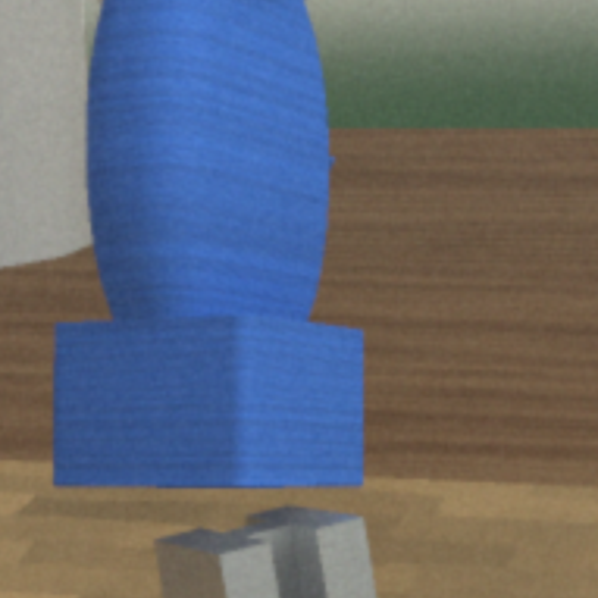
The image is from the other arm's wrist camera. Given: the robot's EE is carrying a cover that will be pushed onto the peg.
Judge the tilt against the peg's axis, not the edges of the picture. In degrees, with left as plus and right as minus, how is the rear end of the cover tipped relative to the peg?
-10.0°
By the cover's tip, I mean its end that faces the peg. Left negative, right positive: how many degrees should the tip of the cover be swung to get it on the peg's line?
10.0°
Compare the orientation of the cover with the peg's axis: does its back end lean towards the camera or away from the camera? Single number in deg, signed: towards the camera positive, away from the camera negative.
-8.3
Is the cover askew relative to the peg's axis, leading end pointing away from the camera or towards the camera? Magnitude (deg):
8.3° towards
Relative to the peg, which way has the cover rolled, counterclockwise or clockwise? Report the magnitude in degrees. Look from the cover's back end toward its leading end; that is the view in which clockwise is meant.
31.6° counterclockwise
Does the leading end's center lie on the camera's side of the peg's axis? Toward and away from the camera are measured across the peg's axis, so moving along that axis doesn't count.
no
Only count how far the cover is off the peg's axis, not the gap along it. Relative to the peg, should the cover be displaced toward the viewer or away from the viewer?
Toward the viewer
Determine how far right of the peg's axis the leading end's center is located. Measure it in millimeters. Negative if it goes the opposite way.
-4.1
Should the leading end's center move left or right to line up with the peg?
right
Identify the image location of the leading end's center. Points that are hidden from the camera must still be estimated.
(211, 486)
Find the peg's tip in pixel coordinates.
(256, 528)
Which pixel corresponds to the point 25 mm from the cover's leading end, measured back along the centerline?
(212, 268)
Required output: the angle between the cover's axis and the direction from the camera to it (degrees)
89.5
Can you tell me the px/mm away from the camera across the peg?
1.6
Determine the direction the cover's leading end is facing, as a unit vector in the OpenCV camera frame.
[0.00, 1.00, -0.05]
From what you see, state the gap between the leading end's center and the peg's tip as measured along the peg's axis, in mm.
4.1
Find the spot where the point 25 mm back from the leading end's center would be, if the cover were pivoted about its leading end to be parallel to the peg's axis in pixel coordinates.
(174, 270)
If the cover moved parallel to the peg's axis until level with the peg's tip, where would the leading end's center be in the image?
(217, 522)
